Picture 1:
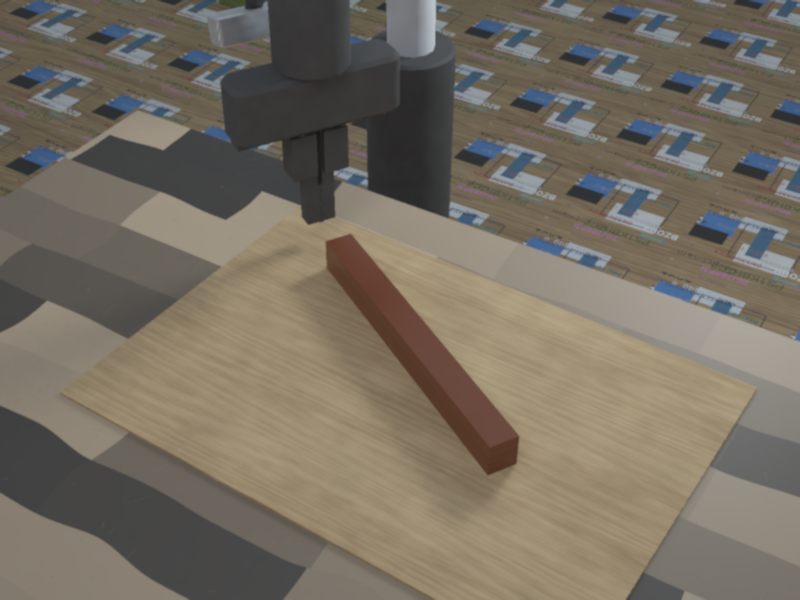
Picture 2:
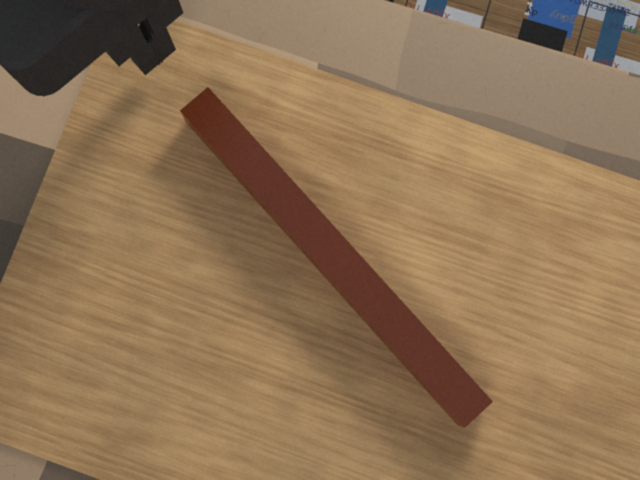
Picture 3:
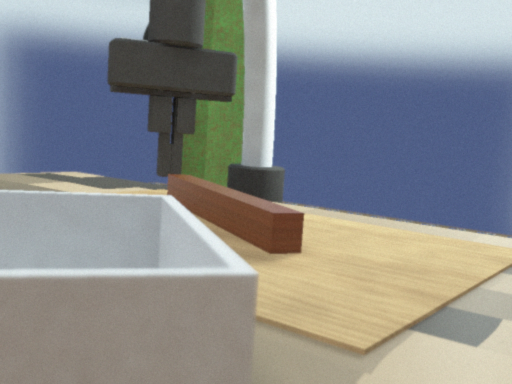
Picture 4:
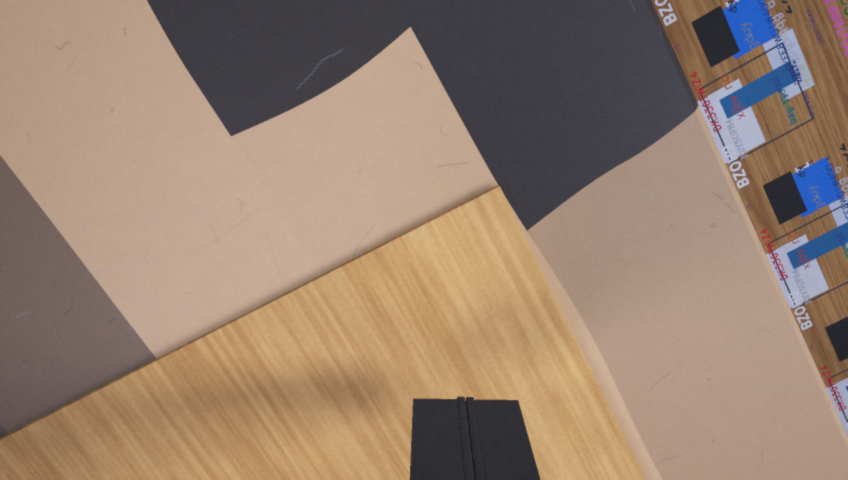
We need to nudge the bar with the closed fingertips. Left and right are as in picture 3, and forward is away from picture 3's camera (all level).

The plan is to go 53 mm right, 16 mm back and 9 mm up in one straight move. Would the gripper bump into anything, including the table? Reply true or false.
false
